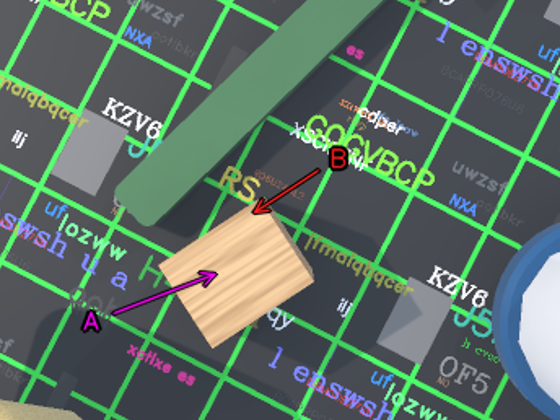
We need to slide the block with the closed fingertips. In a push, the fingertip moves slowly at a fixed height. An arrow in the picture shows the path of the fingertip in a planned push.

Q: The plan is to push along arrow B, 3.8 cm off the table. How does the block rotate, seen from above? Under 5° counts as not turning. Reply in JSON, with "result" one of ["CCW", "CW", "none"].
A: {"result": "CCW"}
